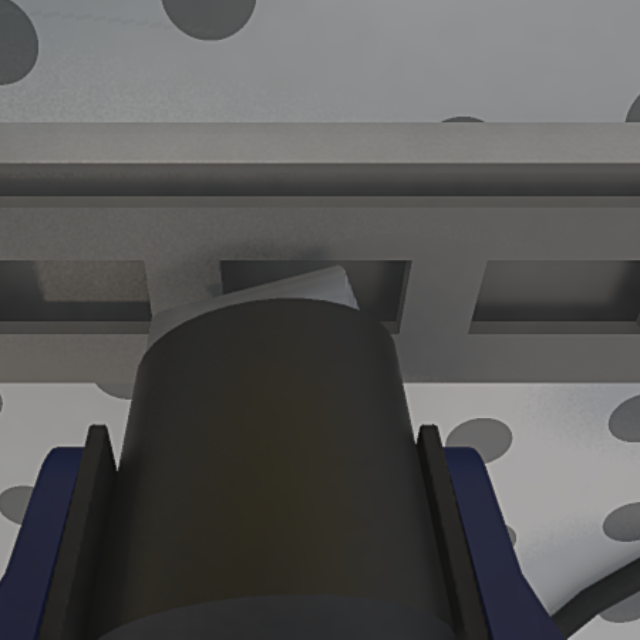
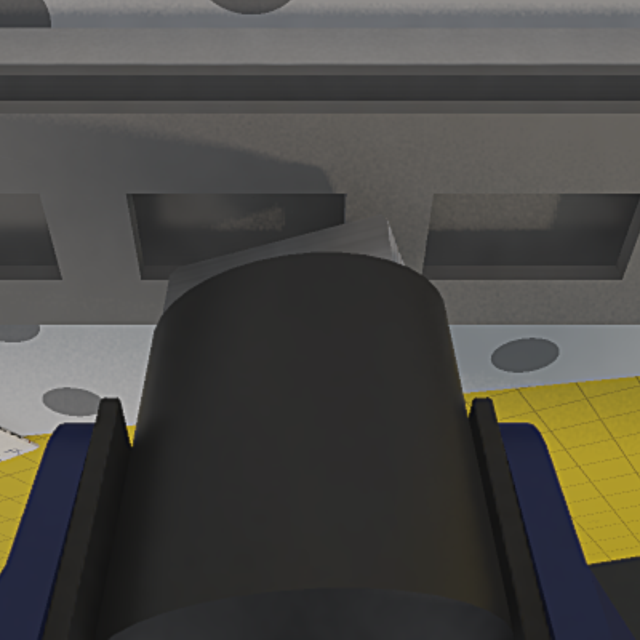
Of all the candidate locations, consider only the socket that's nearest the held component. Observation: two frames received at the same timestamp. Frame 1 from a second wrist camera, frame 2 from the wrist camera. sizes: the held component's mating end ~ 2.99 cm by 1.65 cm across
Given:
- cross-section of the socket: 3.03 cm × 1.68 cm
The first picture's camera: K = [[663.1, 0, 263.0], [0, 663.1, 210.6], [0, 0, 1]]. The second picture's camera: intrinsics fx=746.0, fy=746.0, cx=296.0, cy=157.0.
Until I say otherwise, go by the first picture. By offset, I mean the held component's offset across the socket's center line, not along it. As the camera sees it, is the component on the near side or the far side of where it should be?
the near side

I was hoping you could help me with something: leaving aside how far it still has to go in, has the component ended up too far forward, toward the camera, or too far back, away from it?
forward

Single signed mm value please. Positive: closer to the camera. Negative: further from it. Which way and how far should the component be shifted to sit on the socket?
-2

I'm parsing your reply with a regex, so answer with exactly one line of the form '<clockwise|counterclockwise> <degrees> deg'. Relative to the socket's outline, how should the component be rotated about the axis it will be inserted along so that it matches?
clockwise 19.6 deg

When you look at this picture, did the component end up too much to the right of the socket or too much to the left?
left

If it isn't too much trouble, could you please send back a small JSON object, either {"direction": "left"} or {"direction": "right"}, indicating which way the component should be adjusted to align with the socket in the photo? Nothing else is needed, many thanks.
{"direction": "right"}

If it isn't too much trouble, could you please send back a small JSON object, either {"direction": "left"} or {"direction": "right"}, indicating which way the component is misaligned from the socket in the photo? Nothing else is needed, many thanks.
{"direction": "left"}

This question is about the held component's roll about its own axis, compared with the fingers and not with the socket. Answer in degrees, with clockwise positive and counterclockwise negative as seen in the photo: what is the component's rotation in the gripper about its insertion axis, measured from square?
-19.6°

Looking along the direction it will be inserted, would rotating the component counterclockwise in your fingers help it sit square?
No
